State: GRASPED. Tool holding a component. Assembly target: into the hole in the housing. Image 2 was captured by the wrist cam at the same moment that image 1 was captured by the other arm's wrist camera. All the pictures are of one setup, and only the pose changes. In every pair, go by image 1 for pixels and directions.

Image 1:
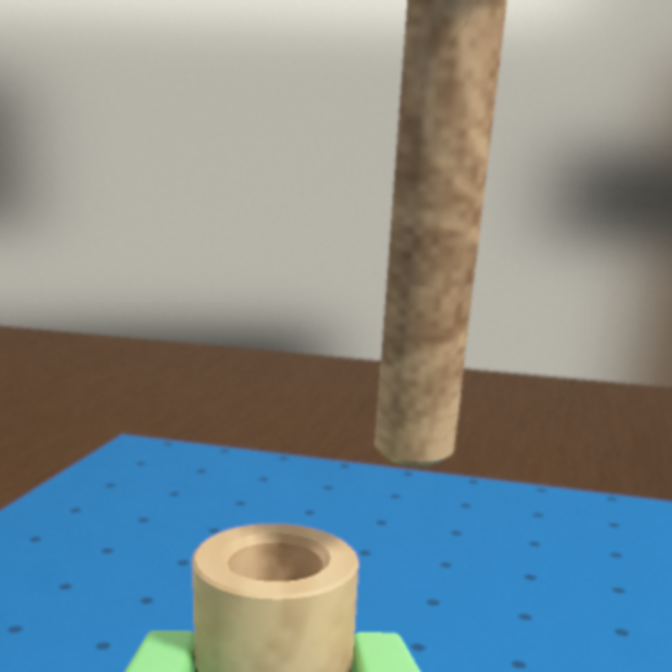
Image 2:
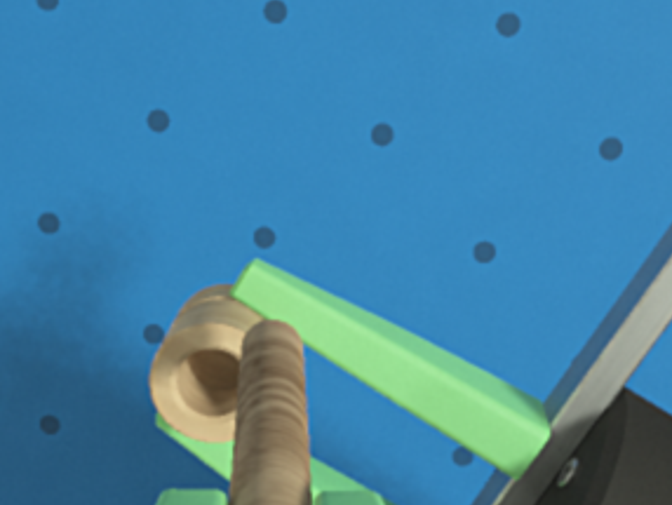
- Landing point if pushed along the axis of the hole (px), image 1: (403, 570)

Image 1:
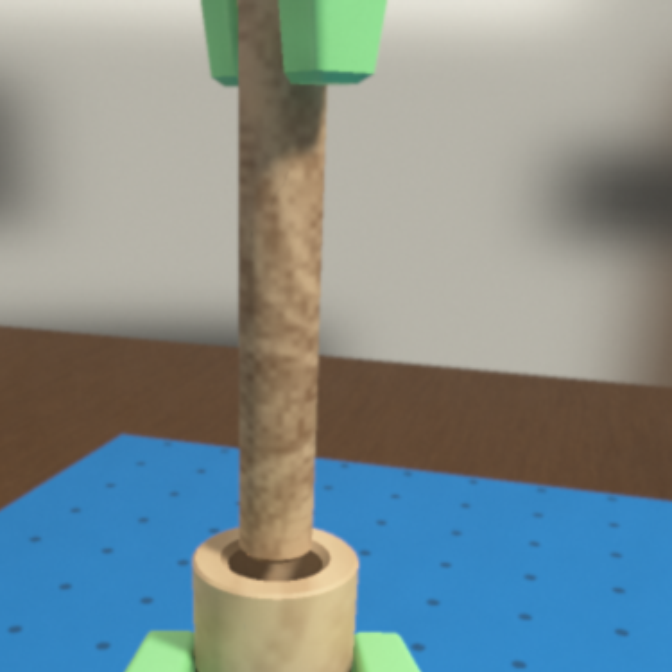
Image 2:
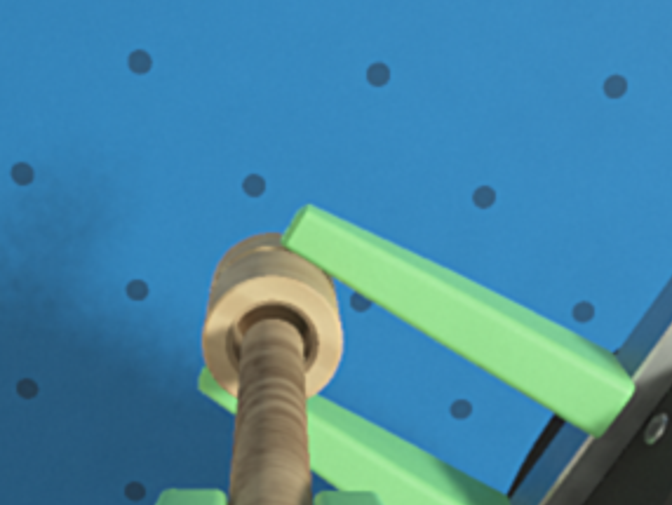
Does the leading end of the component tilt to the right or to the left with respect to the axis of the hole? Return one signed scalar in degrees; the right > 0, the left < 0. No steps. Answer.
0.0
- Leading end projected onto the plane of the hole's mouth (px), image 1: (275, 556)

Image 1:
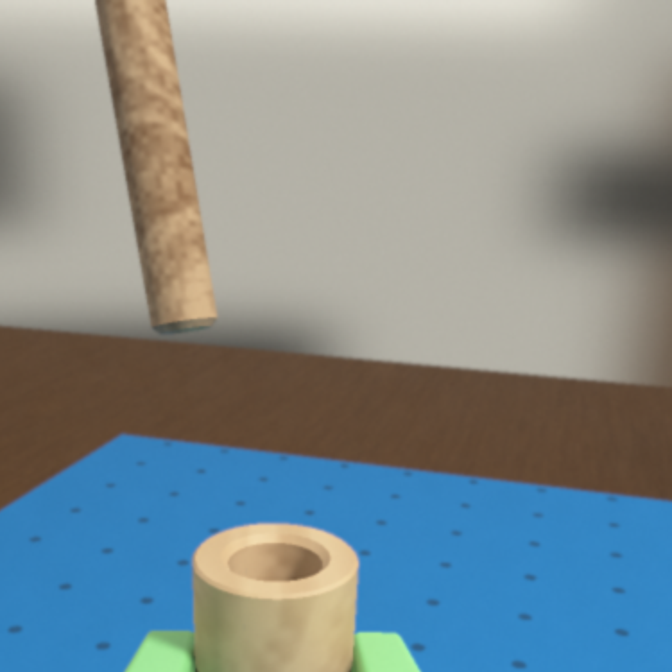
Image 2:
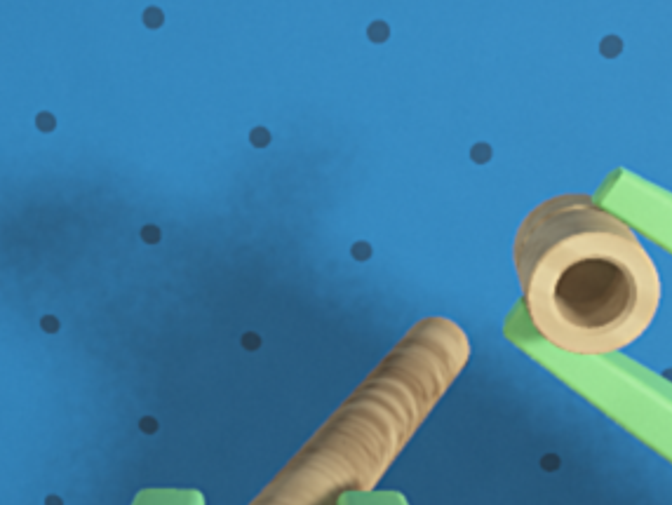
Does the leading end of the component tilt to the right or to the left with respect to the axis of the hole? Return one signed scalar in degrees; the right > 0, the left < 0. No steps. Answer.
8.9
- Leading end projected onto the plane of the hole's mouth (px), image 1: (190, 491)

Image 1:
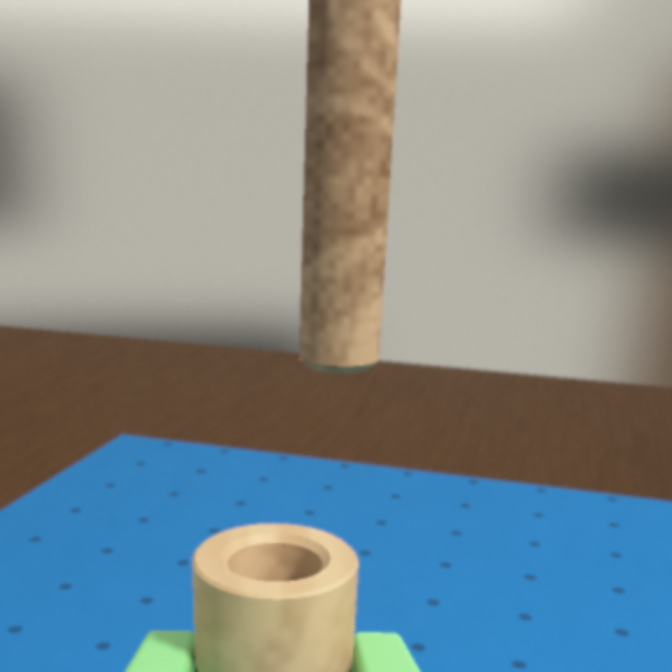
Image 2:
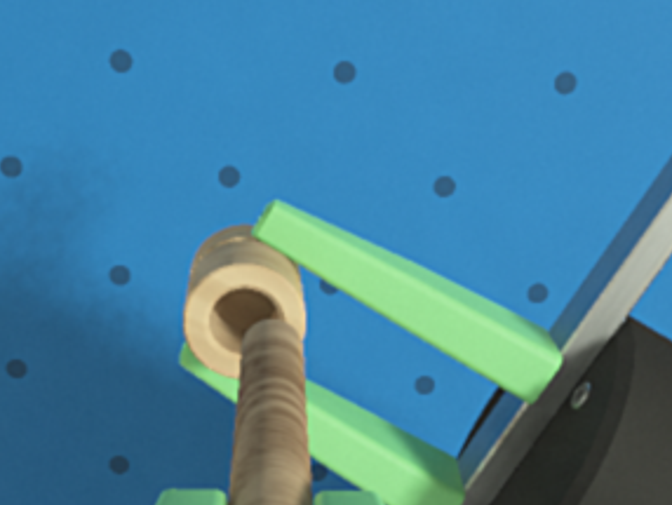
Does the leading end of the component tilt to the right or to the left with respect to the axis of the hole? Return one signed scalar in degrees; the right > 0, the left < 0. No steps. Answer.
-0.1
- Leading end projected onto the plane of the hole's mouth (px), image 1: (330, 560)
